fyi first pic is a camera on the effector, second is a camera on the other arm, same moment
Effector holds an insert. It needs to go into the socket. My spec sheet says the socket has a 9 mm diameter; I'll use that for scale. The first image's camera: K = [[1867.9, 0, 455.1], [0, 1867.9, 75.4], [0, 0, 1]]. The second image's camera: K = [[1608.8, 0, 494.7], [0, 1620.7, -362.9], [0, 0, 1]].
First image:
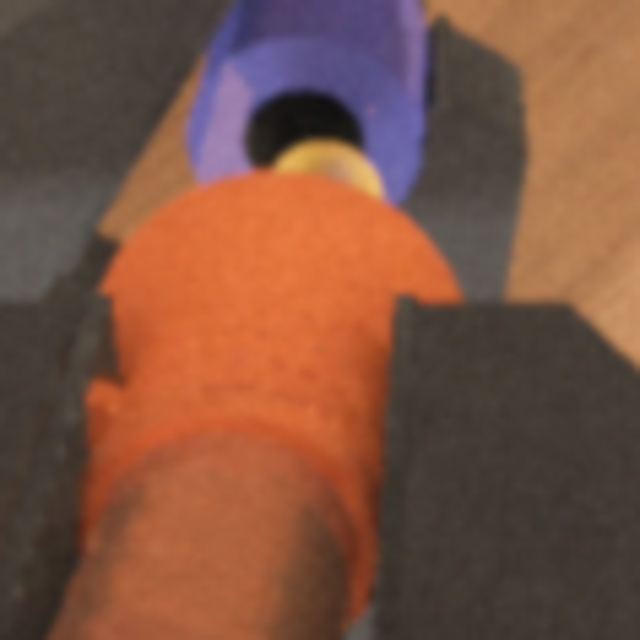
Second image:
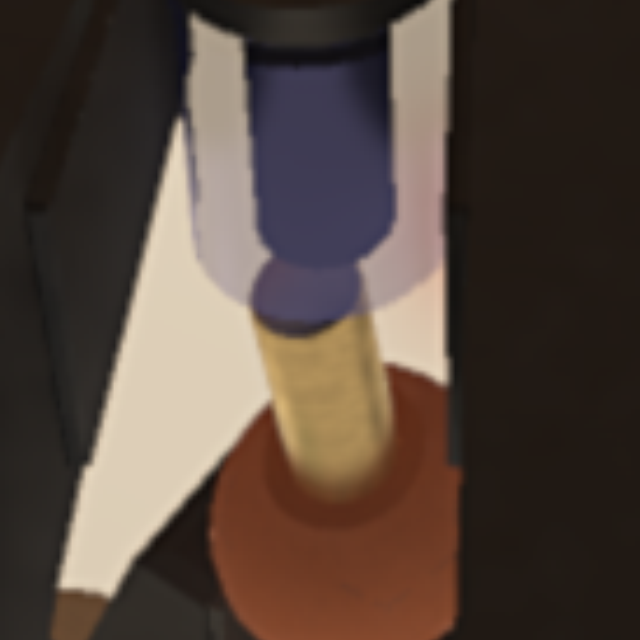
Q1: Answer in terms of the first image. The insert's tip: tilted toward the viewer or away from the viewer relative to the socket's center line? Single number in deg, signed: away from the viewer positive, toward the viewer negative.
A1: 7.6
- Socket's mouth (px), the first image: [304, 143]
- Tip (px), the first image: [325, 194]
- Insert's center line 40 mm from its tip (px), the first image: [240, 500]
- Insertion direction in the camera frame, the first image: [0.00, -0.44, 0.90]
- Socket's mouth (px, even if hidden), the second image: [326, 215]
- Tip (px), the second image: [305, 288]
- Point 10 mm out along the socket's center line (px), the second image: [332, 330]
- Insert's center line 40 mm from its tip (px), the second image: [385, 624]
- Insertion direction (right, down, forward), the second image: [0.00, -0.91, -0.42]
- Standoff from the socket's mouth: 7.3 mm
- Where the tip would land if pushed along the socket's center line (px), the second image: [300, 203]
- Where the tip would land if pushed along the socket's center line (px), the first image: [331, 144]
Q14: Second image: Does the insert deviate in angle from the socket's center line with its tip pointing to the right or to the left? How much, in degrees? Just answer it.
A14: Left, 6.5°
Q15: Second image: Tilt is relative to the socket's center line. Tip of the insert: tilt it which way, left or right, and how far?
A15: 6.5° to the right
